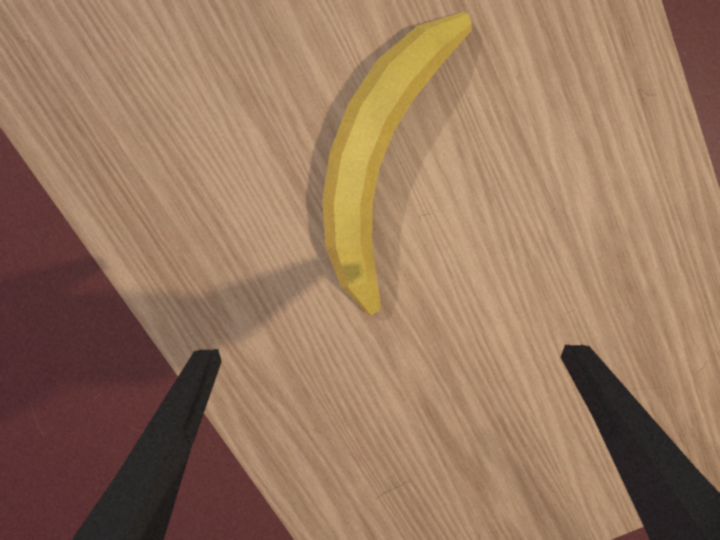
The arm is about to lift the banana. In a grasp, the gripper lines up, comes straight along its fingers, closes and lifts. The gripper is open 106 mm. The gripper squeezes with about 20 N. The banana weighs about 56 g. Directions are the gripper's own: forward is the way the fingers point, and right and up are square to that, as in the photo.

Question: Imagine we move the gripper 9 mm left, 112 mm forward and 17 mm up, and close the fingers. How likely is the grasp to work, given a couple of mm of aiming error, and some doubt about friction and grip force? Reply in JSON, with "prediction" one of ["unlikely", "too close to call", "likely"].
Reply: {"prediction": "too close to call"}

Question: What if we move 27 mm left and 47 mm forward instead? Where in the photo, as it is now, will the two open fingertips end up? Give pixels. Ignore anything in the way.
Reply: (184, 269) and (448, 266)

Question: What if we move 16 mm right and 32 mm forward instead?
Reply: (285, 291) and (569, 288)

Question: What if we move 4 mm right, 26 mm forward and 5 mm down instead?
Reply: (252, 312) and (540, 309)

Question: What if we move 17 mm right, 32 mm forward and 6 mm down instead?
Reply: (289, 302) and (567, 299)
